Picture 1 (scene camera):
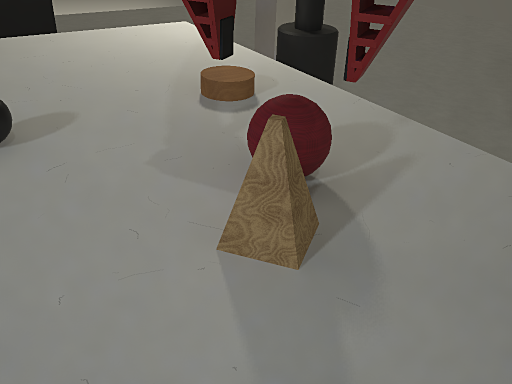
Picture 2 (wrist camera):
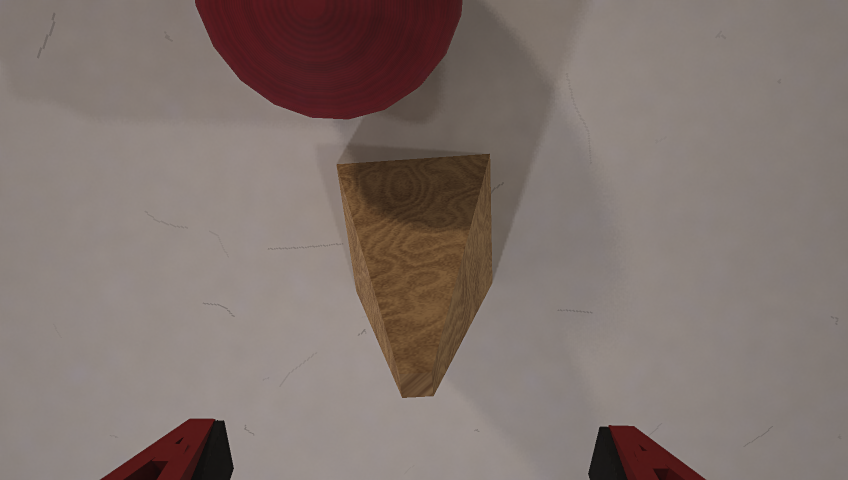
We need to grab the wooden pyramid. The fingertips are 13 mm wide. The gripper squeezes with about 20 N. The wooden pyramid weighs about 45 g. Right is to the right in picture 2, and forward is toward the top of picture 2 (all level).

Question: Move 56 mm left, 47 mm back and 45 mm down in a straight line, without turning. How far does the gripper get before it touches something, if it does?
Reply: All the way
